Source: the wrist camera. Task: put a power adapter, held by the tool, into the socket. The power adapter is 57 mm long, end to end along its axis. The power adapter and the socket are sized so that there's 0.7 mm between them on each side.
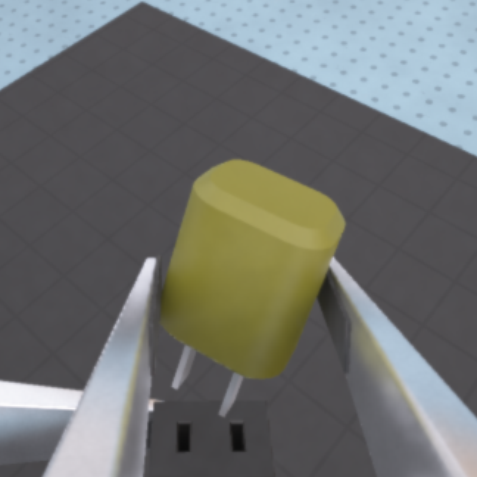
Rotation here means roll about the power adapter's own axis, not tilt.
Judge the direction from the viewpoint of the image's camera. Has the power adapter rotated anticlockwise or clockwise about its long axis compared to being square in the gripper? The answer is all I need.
clockwise
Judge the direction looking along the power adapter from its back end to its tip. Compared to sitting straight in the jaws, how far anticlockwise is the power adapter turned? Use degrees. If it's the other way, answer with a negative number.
-26
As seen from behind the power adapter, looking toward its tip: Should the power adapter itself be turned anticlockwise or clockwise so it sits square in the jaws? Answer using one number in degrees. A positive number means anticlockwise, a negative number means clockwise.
26
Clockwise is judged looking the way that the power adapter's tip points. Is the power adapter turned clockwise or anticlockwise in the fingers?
clockwise
